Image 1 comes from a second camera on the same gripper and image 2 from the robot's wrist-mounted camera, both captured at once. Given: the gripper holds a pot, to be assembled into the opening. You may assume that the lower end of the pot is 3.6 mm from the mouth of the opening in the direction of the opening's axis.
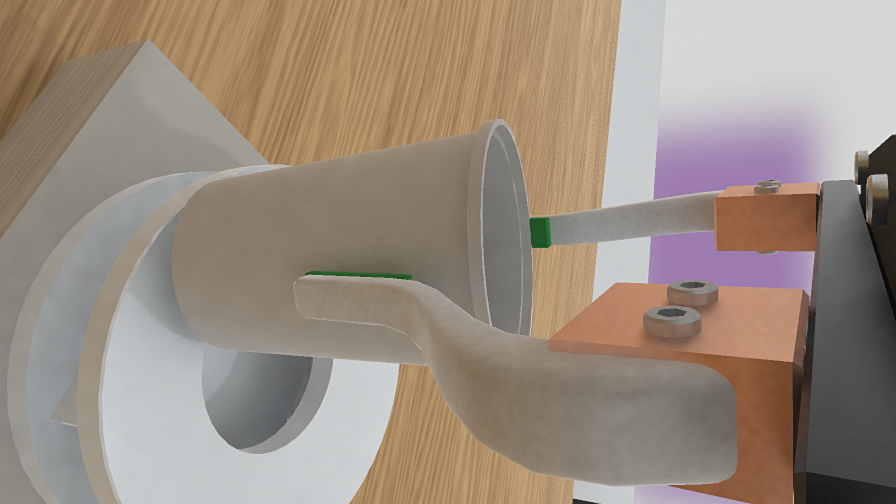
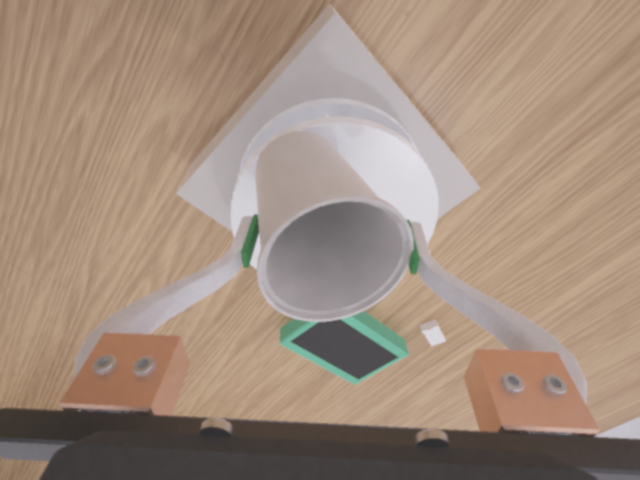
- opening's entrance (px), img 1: (276, 361)
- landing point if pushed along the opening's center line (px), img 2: (298, 169)
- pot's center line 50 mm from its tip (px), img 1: (469, 251)
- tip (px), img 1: (234, 264)
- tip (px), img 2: (298, 173)
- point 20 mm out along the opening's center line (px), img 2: (324, 247)
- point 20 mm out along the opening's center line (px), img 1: (345, 369)
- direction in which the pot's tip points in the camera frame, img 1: [-0.95, 0.05, 0.29]
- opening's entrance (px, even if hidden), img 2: (322, 220)
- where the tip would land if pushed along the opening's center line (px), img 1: (222, 264)
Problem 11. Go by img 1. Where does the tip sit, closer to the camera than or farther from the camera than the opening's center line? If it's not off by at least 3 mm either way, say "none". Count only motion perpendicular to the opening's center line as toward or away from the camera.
closer
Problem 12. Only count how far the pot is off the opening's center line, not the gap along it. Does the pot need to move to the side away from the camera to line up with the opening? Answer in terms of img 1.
Yes
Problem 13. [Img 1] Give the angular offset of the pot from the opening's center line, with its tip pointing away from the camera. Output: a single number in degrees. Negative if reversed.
-10
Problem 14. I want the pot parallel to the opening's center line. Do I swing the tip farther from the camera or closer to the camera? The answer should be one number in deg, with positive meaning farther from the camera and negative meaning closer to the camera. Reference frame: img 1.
+10
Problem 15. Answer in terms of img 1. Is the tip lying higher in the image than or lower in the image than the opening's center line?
higher
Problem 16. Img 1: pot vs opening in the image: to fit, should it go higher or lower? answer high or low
low
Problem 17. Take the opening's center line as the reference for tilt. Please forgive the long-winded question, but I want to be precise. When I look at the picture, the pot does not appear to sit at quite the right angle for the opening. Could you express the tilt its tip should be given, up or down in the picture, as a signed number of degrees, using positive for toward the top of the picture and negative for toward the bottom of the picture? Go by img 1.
+4°
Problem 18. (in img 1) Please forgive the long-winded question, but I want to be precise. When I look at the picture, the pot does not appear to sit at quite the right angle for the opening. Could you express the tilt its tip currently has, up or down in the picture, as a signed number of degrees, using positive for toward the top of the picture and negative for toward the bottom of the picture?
-4°
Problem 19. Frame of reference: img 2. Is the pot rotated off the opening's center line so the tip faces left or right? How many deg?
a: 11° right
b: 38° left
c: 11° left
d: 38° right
c
